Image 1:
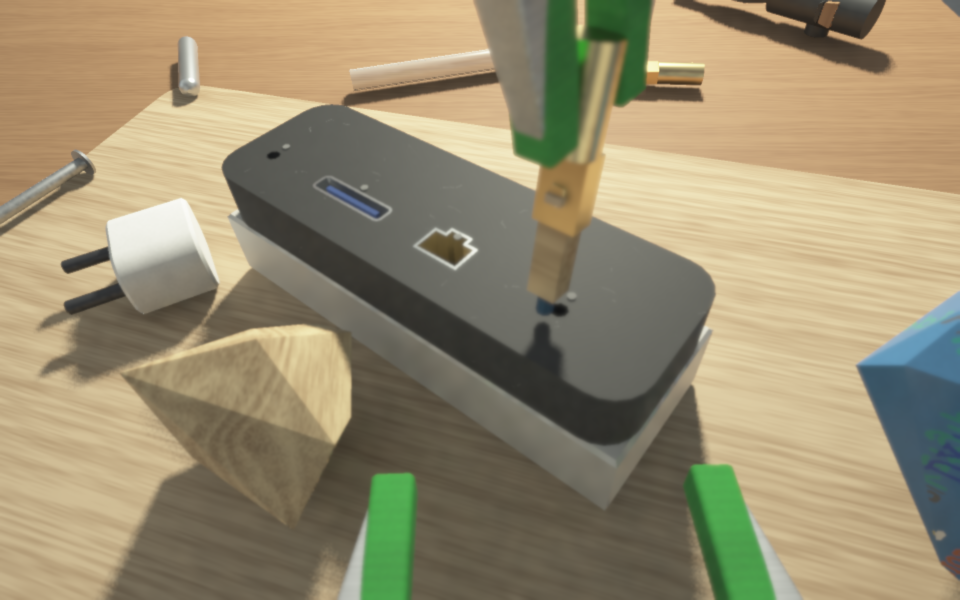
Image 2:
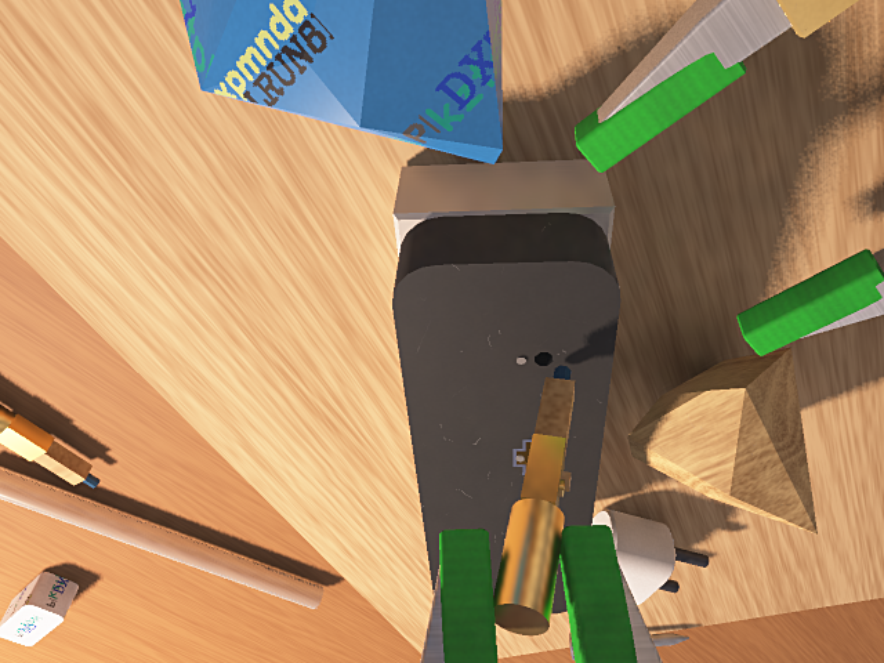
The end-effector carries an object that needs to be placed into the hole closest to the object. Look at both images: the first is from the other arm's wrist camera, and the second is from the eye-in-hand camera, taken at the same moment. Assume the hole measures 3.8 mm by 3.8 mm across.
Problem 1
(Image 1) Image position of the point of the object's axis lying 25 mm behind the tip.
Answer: (563, 205)
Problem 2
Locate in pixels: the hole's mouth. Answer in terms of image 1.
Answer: (559, 310)
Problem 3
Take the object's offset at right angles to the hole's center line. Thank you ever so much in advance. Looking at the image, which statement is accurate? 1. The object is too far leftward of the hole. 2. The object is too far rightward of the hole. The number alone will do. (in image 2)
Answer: 2
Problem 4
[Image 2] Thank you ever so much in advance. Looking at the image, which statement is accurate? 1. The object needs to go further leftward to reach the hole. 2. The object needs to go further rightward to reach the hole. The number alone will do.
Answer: 1
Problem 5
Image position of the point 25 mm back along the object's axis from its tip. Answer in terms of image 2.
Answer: (546, 466)
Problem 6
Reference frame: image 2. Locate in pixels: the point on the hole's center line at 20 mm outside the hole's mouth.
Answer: (550, 432)
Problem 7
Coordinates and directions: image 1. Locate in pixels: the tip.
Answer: (543, 311)
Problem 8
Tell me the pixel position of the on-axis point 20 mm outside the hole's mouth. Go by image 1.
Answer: (565, 239)
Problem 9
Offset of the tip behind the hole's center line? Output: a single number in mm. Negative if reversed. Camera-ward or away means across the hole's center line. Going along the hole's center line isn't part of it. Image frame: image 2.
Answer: +1.9
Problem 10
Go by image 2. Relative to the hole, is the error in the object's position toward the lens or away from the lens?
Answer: Away from the lens
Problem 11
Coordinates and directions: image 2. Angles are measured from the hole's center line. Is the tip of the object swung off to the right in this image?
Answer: Yes.
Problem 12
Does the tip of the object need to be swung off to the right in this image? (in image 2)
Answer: No.
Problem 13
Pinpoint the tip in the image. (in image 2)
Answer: (562, 371)
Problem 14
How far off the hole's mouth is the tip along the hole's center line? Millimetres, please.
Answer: 2.2 mm
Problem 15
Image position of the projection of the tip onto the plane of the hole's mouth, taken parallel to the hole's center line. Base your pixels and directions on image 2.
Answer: (562, 363)
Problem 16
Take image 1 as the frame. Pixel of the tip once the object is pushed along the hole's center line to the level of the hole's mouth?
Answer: (543, 317)
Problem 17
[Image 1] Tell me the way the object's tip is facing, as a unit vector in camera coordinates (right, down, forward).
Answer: [-0.08, 0.78, 0.62]
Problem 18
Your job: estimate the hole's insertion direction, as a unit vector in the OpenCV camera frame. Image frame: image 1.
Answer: [0.04, 0.67, 0.74]
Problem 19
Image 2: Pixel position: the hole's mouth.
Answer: (543, 359)
